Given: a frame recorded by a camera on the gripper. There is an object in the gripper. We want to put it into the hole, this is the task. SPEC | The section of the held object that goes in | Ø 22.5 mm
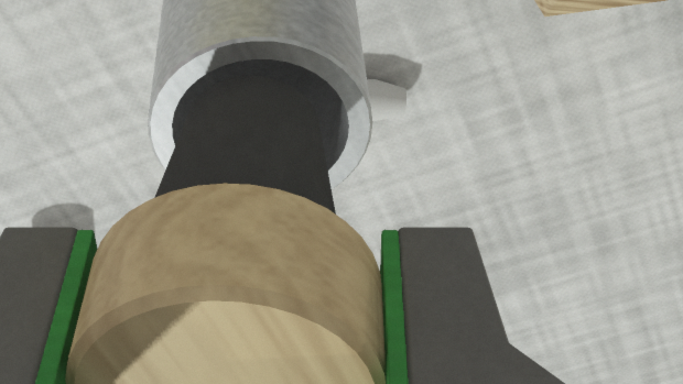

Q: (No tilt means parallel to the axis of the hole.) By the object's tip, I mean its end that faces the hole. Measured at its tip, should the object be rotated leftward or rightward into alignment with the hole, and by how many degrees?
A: Leftward, 4°

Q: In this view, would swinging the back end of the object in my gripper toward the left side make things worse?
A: Yes

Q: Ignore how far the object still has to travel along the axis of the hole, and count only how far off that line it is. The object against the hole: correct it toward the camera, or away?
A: away

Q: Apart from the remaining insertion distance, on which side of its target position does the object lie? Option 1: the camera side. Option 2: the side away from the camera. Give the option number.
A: 1
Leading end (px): (253, 128)
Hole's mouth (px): (261, 130)
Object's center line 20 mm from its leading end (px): (242, 239)
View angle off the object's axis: 40°
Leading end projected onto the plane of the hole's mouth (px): (253, 125)
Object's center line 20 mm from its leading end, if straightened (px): (253, 239)
